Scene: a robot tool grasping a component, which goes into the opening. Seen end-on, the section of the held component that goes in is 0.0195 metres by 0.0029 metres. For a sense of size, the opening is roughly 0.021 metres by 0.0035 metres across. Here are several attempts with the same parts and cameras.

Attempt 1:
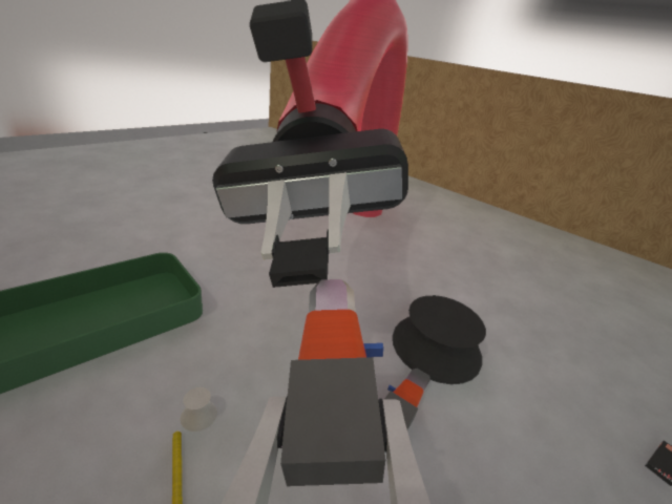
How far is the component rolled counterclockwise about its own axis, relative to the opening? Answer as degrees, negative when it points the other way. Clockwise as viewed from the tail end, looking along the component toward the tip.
-6
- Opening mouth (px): (298, 278)
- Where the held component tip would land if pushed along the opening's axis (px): (331, 280)

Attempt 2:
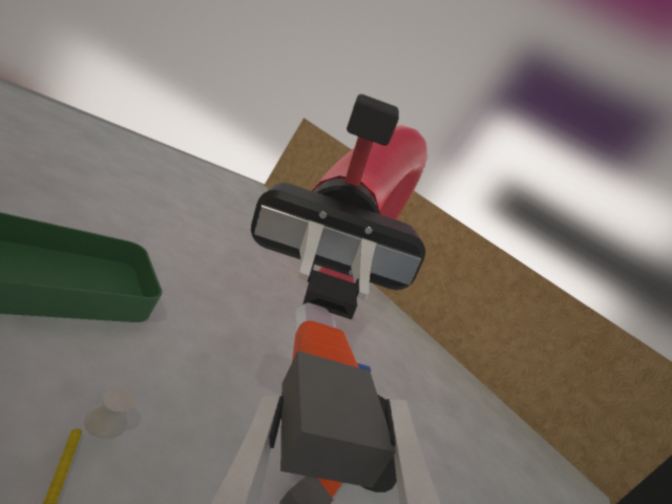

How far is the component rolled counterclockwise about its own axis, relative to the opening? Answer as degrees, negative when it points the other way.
-6
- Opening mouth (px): (329, 305)
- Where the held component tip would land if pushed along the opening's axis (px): (317, 301)

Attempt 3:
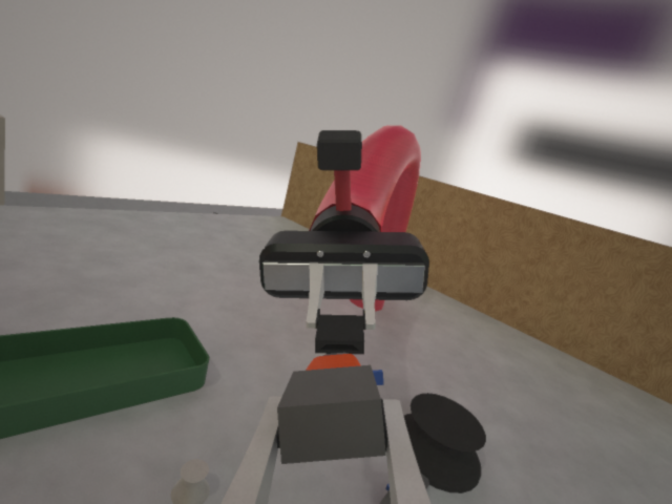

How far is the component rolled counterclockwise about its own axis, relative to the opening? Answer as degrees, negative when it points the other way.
5
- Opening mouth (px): (339, 347)
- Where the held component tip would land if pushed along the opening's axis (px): (336, 342)

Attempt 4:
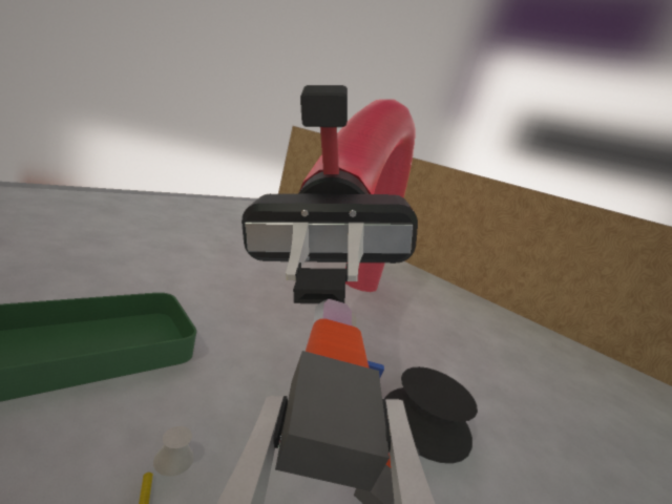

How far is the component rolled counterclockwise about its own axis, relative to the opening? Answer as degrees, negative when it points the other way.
-18
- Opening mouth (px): (319, 296)
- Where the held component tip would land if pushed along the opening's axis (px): (337, 295)

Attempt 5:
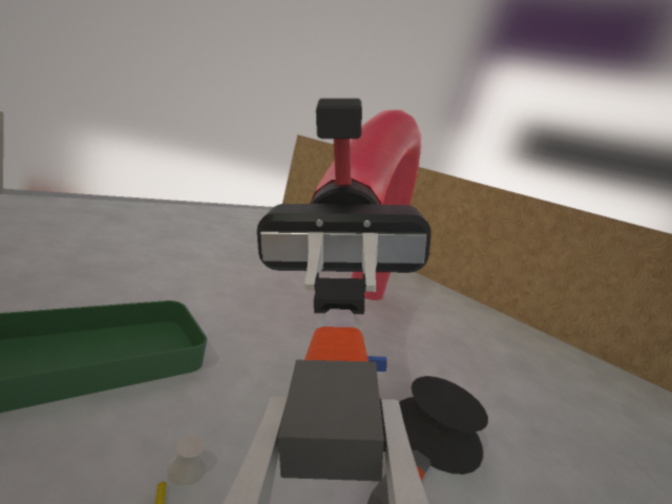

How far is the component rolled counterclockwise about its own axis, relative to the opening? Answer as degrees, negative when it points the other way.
0
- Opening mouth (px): (339, 306)
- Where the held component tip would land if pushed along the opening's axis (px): (340, 302)
